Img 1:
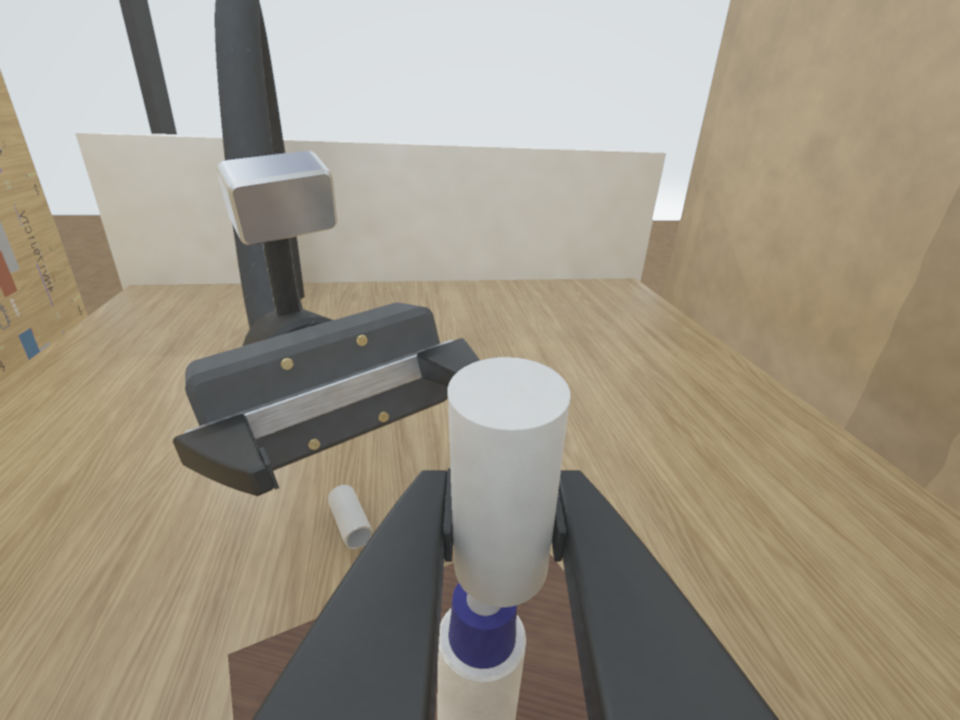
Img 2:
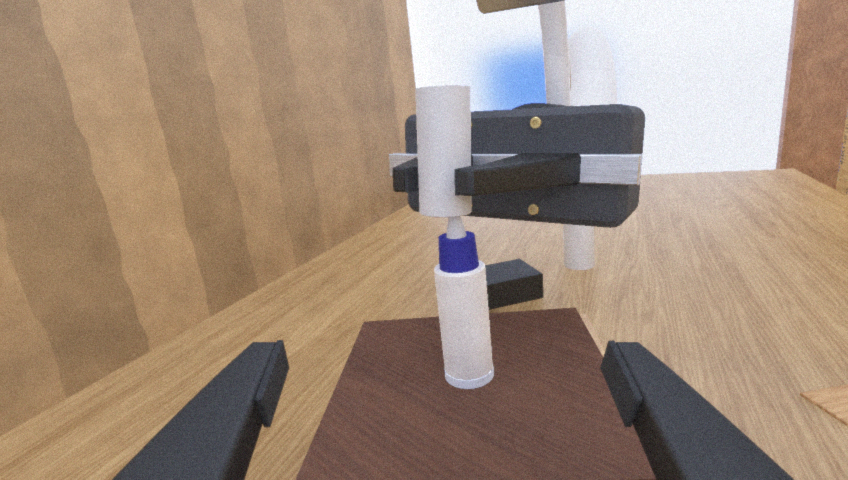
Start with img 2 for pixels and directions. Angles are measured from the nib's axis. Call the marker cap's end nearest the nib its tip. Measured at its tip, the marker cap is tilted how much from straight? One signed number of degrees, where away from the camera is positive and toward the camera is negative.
-3°
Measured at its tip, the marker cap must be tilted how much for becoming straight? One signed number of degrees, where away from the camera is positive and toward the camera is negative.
+3°
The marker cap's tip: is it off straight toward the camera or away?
Toward, by 3°.
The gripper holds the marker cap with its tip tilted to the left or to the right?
The tip is tilted to the left.
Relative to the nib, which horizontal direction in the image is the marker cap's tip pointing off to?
Left
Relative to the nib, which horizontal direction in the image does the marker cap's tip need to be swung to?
Right
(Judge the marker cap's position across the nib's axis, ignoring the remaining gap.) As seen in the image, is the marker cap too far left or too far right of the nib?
Too far left
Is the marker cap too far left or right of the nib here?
left
